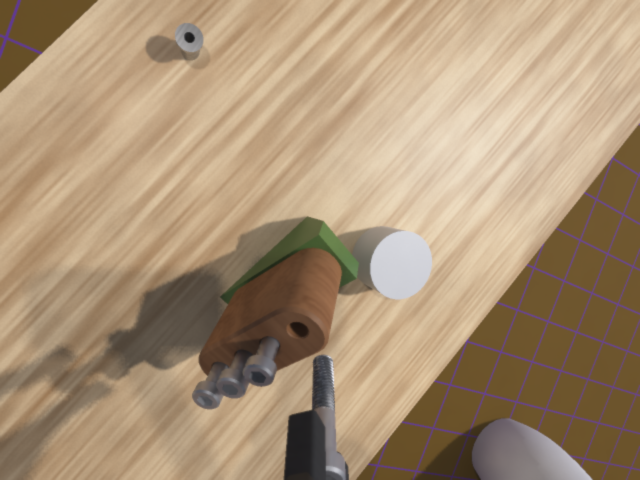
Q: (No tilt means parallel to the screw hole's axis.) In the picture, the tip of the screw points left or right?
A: left
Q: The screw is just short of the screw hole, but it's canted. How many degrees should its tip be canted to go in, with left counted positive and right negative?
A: -9°
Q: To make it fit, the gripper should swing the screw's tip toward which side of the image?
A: Right
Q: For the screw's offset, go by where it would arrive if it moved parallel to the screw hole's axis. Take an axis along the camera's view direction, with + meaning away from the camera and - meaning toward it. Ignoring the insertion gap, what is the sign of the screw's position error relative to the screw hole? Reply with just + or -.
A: +
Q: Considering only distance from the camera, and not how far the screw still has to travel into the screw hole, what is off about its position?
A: It is too far from the camera
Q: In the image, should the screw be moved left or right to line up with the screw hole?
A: Left
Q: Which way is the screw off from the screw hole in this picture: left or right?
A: right
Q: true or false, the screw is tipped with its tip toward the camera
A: false
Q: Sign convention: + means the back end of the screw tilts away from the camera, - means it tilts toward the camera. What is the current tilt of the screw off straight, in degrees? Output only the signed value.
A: -3
